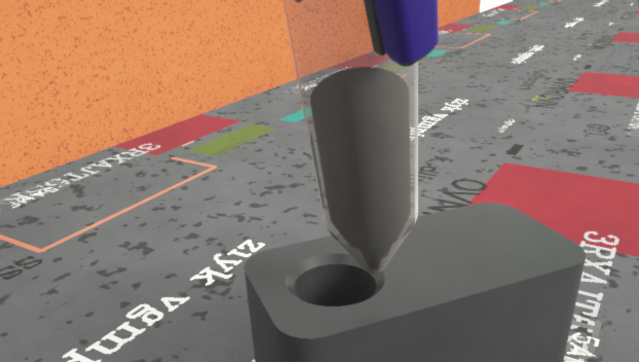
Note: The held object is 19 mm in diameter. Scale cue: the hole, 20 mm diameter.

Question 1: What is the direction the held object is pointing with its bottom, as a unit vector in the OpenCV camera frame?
[0.10, 0.65, 0.76]

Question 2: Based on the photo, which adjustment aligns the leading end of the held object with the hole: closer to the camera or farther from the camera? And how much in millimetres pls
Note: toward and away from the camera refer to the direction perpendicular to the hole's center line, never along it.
Farther, 8 mm

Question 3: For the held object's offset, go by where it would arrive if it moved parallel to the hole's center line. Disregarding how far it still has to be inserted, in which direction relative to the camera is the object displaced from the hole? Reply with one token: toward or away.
toward

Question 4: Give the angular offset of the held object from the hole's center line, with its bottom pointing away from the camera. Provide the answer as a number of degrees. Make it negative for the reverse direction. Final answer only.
+20.9

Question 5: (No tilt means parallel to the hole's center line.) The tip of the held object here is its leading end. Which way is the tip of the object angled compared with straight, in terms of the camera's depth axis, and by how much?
Away from the camera, 20.9°

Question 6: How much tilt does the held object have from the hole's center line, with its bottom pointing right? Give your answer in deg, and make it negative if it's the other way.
+4.5

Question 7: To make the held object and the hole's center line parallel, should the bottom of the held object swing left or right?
Left

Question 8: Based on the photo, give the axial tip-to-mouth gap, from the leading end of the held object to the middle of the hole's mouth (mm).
8 mm

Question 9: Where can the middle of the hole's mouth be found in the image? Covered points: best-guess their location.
[335, 277]

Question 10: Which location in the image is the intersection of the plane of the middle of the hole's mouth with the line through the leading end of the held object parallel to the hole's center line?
[374, 294]

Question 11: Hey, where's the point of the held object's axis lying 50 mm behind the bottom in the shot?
[356, 66]

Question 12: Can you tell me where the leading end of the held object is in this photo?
[374, 264]

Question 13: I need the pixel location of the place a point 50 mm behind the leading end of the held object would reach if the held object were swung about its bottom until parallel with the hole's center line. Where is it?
[377, 26]

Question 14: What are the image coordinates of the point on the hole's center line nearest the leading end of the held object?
[334, 248]
